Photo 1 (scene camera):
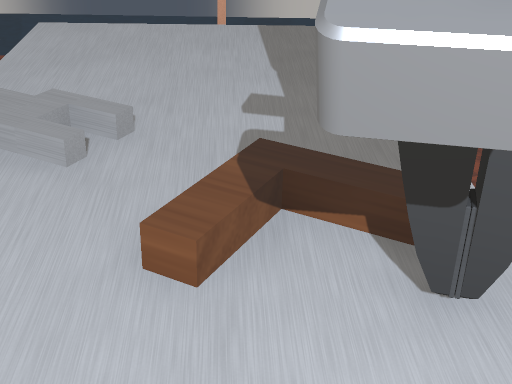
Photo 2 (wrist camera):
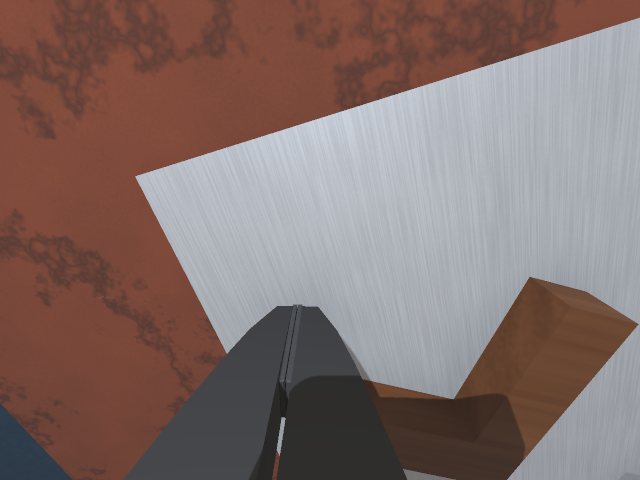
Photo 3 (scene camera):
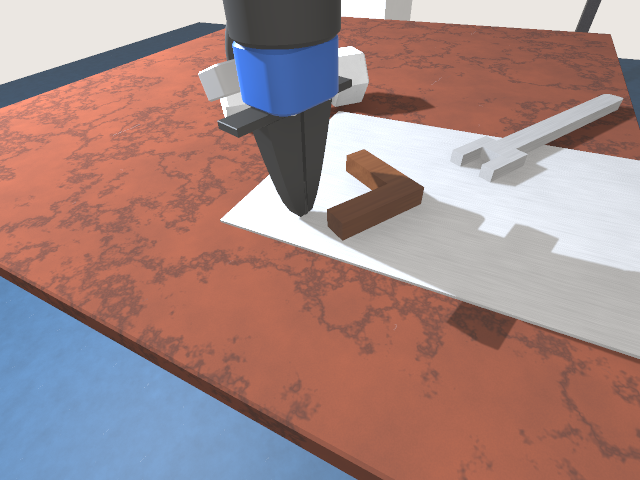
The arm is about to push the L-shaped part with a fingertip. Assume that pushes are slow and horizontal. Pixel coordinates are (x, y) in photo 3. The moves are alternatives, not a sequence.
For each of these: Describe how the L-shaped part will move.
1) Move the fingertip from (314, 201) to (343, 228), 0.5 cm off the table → It slides, and turns counterclockwise by about 15° (seen from above).
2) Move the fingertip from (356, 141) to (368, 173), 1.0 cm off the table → It slides along with almost no turn.
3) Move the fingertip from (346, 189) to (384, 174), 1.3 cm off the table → It slides, and turns clockwise by about 15° (seen from above).
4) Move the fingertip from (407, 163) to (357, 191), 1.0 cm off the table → It slides, and turns counterclockwise by about 30° (seen from above).
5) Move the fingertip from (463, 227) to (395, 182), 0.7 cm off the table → It slides, and turns counterclockwise by about 35° (seen from above).
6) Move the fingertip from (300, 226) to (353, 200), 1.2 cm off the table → It slides along with almost no turn.
